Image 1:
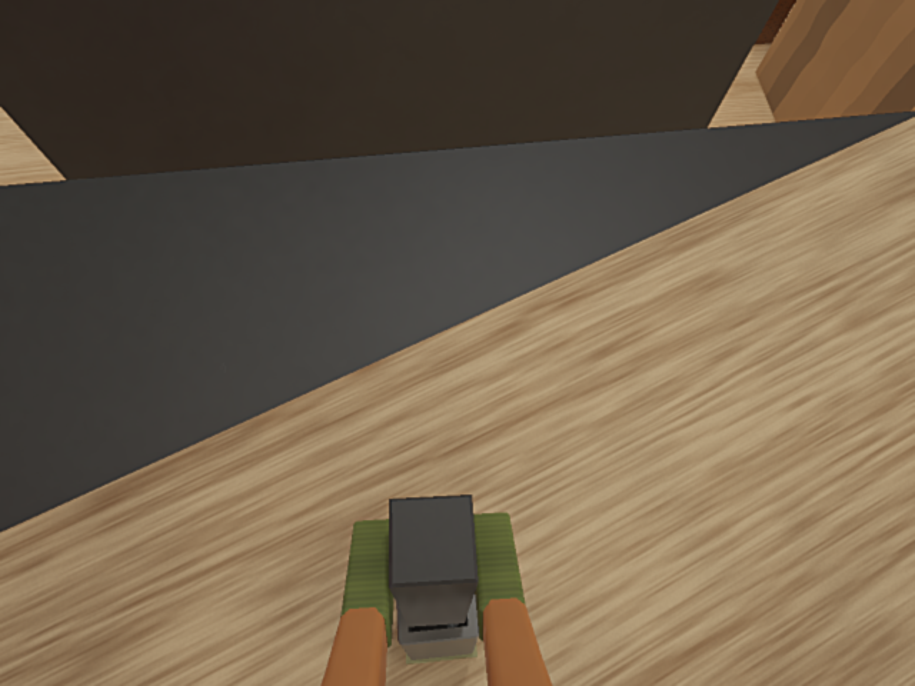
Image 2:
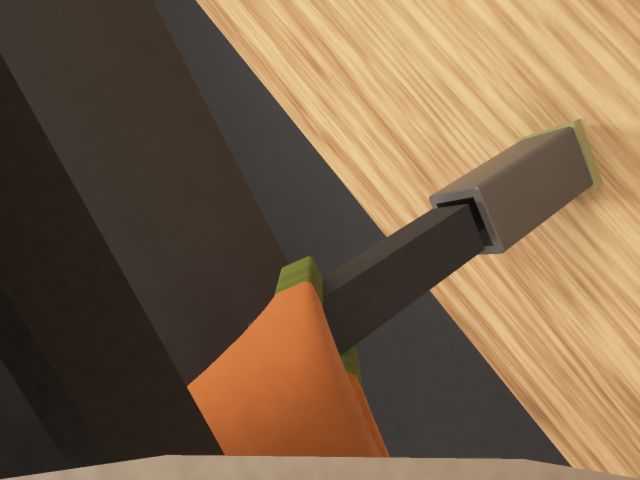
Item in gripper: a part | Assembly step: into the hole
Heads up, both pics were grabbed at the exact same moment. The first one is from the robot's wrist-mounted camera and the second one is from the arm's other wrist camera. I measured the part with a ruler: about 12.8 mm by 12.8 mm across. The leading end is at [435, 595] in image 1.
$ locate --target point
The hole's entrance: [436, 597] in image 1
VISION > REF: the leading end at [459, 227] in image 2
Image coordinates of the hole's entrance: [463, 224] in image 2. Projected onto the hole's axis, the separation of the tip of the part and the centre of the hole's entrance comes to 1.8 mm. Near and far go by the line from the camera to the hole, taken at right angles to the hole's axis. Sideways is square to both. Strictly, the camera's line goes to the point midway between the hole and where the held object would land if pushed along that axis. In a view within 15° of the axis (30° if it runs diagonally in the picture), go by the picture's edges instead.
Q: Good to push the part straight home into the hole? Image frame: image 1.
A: Not yet. Roll the part 2° counterclockwise, as seen from its tail end. Then push it straight in.
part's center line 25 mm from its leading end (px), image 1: [434, 578]
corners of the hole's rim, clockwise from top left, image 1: [405, 569], [462, 563], [468, 626], [408, 632]
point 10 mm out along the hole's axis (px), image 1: [435, 589]
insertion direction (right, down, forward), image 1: [-0.02, 0.53, 0.85]
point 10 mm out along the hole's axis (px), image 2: [438, 240]
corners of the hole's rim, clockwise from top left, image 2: [436, 203], [473, 196], [493, 245], [455, 248]
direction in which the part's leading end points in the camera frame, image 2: [0.76, -0.44, 0.48]
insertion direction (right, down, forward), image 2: [0.77, -0.45, 0.45]
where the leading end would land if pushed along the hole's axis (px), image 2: [463, 224]
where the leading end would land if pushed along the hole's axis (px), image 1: [435, 596]
